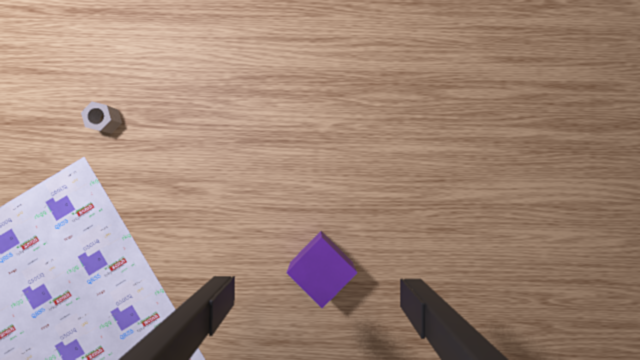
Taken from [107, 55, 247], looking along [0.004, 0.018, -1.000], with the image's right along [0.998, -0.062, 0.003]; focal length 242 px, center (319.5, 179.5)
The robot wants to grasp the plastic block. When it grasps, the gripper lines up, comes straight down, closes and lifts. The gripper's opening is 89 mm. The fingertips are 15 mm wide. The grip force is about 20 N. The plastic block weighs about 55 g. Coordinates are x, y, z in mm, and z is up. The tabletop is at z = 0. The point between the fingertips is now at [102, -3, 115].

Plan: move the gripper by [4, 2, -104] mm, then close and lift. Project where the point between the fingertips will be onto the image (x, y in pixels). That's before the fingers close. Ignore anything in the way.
[322, 241]

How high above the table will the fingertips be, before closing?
11 mm

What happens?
It slips out as the fingers close.
